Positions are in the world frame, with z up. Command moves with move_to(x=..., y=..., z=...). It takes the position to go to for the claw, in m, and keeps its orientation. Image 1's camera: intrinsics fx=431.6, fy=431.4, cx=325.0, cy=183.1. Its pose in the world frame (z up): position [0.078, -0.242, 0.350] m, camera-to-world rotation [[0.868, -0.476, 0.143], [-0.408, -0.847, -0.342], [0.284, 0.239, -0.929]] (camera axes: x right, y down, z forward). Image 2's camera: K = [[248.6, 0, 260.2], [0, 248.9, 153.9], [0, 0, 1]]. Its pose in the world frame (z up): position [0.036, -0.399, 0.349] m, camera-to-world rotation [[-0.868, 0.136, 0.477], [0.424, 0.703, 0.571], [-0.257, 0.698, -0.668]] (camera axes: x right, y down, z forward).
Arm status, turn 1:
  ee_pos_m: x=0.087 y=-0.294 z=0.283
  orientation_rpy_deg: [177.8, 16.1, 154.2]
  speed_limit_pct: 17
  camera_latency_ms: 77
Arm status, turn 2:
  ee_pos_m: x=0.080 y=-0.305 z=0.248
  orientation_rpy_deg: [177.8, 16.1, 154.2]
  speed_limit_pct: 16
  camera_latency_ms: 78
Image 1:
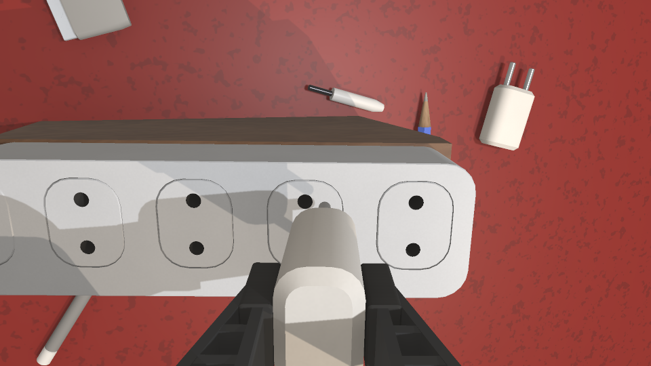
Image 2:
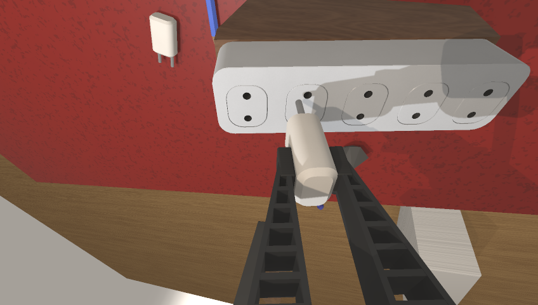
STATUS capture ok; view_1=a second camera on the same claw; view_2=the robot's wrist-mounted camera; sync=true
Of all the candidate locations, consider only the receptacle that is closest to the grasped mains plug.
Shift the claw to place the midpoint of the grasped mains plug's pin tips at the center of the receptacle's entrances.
move_to(x=0.075, y=-0.303, z=0.239)

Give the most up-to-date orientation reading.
[177.8, 16.1, 154.2]
